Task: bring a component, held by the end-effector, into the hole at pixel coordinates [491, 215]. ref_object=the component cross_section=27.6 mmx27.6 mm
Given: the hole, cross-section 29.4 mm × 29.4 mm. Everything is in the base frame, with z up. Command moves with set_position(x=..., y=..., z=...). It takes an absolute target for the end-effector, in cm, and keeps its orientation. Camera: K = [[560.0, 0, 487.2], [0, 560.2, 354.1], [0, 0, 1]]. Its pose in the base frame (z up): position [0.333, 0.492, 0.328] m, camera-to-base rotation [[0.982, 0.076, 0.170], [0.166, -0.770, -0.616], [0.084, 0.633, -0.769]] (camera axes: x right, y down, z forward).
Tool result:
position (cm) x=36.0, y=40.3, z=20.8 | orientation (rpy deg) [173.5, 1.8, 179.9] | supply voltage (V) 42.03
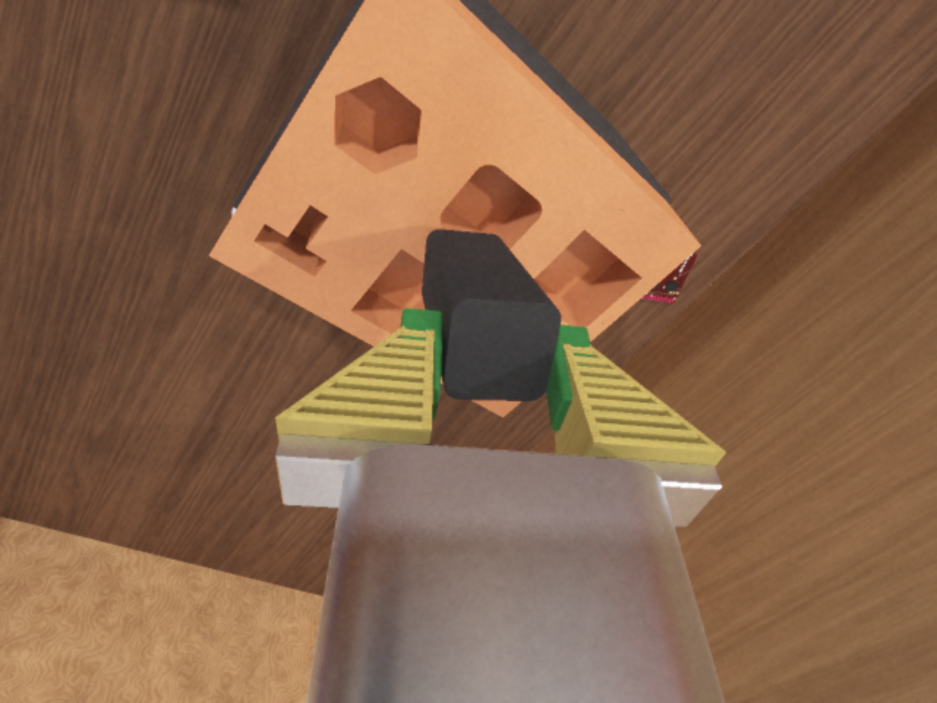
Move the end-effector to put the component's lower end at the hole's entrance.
set_position(x=36.9, y=41.9, z=19.5)
